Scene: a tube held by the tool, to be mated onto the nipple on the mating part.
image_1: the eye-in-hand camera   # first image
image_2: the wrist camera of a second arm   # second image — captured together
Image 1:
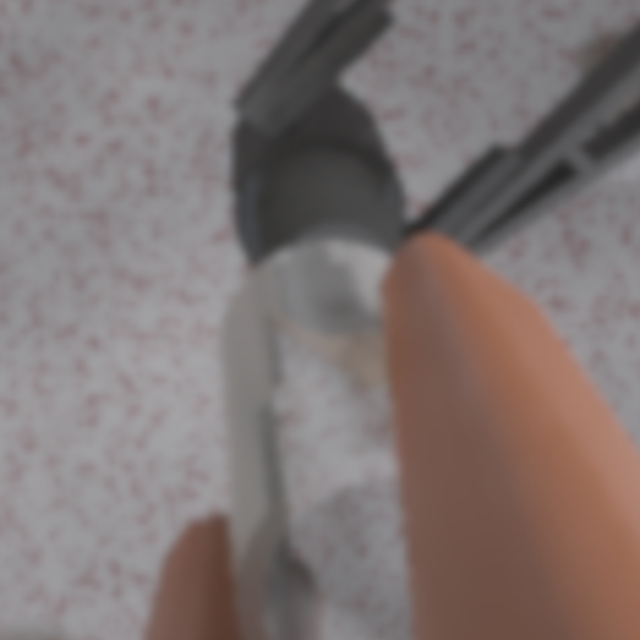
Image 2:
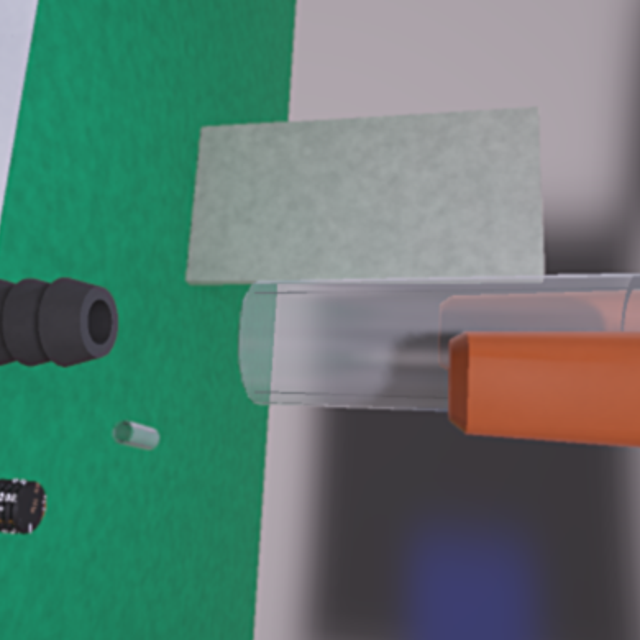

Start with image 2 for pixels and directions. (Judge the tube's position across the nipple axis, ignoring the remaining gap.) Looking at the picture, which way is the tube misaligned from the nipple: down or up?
Down
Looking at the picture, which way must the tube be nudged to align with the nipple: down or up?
Up
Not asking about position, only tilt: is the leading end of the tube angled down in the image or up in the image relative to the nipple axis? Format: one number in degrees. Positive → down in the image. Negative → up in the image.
-0.1
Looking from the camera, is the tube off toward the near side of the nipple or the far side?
Far side
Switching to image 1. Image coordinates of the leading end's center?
[327, 346]
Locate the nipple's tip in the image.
[337, 280]
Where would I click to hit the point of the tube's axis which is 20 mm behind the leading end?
[347, 428]
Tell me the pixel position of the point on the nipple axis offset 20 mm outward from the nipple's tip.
[354, 345]
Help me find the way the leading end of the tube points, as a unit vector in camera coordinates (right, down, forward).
[-0.07, -0.20, 0.98]
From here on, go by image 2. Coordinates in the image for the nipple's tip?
[100, 322]
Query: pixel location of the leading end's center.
[258, 342]
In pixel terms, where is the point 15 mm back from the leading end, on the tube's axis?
[361, 343]
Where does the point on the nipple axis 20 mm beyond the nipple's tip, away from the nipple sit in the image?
[222, 321]
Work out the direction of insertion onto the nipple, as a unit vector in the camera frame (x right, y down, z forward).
[-0.96, 0.00, 0.27]
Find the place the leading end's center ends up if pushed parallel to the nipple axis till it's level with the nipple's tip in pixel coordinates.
[103, 341]
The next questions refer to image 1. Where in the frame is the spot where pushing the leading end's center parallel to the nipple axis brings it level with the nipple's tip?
[310, 263]
